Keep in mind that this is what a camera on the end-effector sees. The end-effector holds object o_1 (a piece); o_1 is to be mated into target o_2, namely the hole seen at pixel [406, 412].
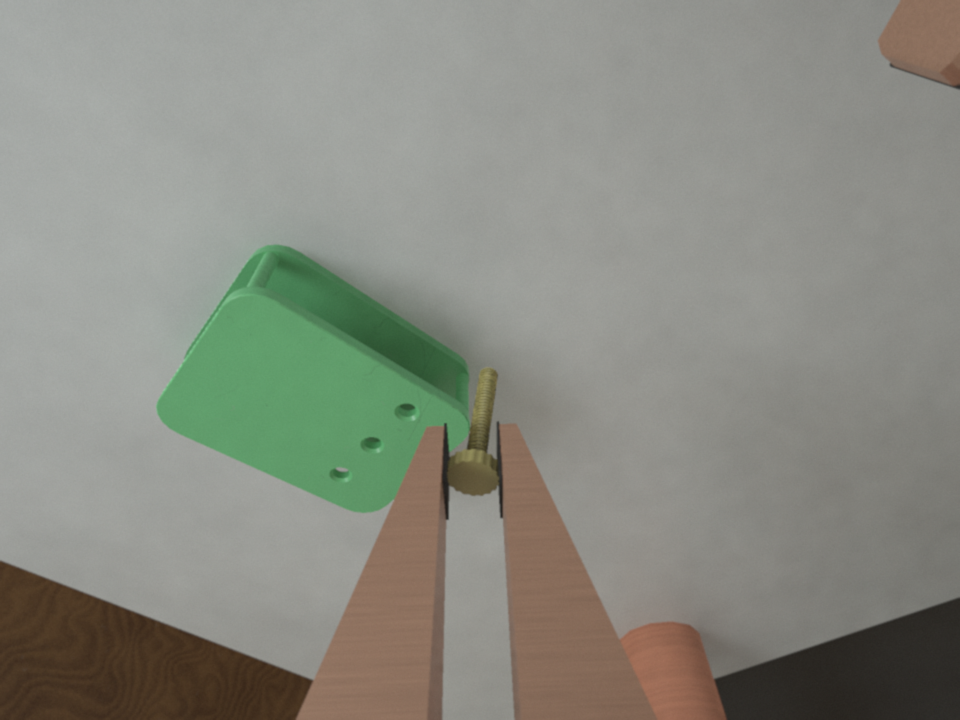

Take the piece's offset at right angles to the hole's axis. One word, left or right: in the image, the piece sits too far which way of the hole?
right
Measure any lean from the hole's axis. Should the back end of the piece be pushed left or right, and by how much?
Right, 7.6°
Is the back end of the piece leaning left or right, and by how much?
Left, 7.6°
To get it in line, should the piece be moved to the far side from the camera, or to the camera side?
To the far side from the camera, 26 mm.
